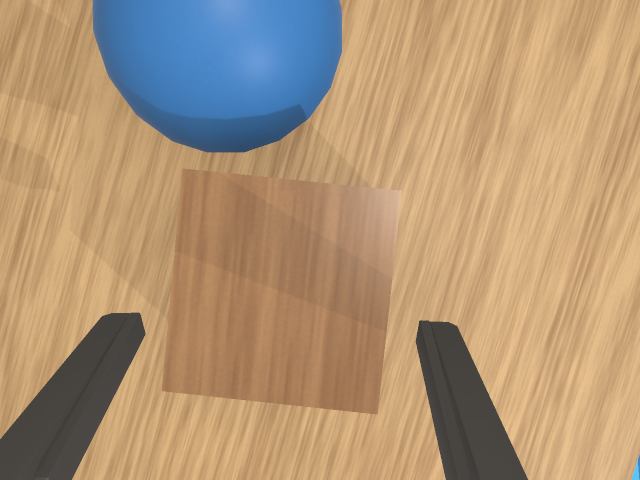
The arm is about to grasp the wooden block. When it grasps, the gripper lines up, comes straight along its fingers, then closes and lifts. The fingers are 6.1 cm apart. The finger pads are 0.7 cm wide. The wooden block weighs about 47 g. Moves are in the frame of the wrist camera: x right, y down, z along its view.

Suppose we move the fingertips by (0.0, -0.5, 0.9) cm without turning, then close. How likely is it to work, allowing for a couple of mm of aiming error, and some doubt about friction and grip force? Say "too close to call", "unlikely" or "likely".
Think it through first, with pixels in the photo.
Open fingertips: (158, 296) and (408, 303)
Their height above the table: 2.3 cm
Way in: clear.
The fingers overlap it by 1.3 cm from their tips.
Width at the pads: 4.9 cm
Once gripped, the pads press on it about 5° from head-on.
Weight: about 47 g
Center of mass: (287, 282)
The pads can hold that.
Answer: likely
